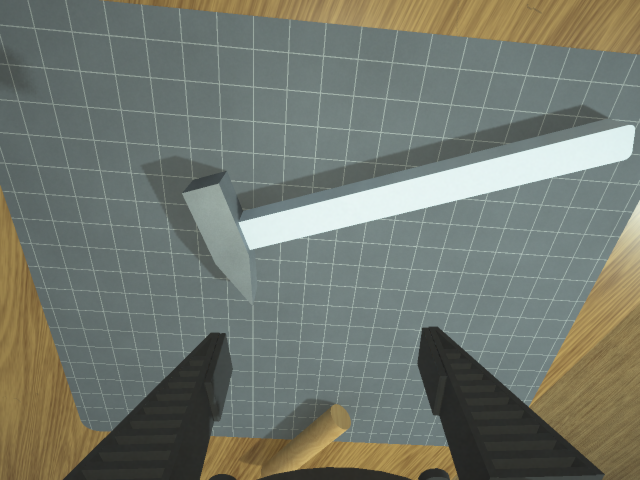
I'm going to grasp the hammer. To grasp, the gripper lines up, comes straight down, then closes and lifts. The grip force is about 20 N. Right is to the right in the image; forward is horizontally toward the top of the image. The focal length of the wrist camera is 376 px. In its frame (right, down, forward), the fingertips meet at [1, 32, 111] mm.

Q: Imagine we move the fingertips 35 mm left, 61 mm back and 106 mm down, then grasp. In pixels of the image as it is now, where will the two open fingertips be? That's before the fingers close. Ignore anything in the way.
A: [218, 296] and [308, 293]

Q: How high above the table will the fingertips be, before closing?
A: 24 mm

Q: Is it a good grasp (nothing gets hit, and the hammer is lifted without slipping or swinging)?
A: No

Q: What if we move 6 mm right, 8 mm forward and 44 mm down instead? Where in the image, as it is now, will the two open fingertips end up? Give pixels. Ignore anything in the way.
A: [264, 251] and [409, 247]

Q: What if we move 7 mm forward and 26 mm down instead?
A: [242, 280] and [402, 276]

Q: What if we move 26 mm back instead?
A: [239, 408] and [409, 403]

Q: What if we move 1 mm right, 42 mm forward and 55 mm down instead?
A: [248, 157] and [400, 152]
